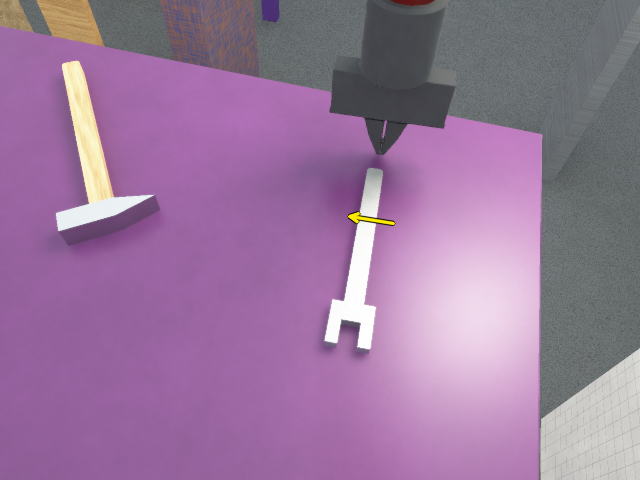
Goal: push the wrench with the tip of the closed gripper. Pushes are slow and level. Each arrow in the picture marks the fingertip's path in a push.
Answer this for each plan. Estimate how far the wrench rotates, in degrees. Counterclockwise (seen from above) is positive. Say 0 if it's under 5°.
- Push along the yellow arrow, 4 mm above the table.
18
